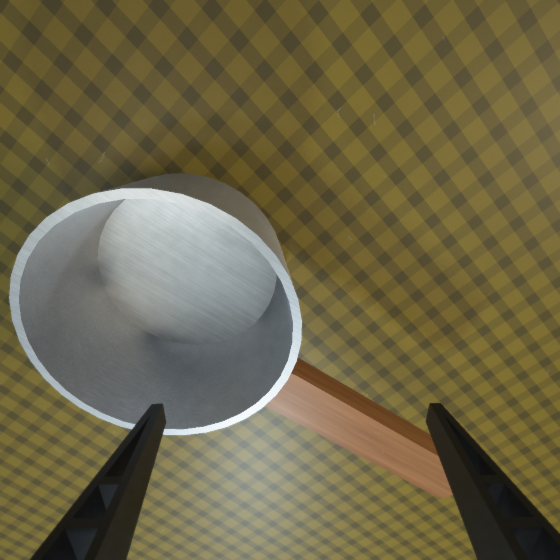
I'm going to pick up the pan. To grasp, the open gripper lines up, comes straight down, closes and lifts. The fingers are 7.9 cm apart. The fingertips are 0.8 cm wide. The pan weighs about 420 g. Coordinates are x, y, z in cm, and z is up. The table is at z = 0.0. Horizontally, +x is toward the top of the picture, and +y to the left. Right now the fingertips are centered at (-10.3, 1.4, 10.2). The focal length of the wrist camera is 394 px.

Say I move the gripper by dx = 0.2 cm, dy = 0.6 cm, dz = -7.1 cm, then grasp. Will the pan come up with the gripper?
Yes.

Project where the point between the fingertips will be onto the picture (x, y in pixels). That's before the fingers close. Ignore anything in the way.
(277, 295)

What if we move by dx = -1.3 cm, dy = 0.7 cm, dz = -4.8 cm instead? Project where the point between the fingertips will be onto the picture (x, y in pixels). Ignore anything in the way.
(275, 350)

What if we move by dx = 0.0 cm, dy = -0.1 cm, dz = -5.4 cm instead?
(293, 317)

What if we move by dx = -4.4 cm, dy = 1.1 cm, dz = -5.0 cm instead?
(266, 404)

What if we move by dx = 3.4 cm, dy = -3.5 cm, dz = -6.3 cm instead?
(378, 234)

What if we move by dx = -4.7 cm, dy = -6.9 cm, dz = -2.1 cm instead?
(463, 460)

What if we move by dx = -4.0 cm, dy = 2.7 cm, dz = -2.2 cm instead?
(223, 446)

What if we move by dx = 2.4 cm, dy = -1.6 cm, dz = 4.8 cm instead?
(404, 516)

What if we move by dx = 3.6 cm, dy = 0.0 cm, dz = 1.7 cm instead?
(301, 346)
